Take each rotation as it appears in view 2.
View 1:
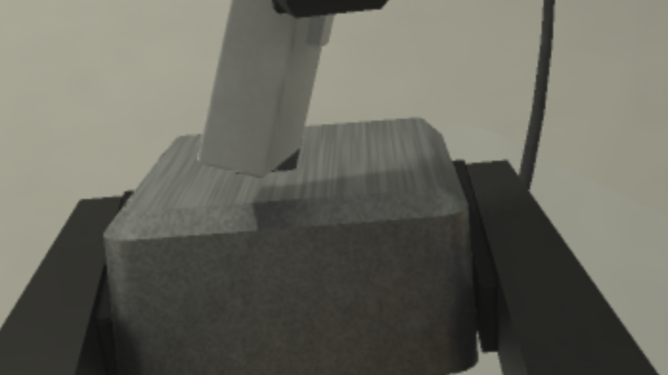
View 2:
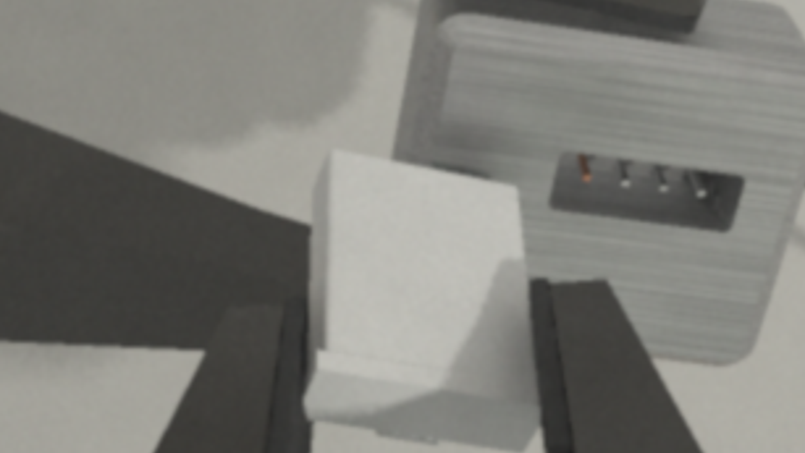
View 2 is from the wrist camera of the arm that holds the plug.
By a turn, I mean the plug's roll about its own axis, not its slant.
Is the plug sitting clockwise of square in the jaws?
Yes
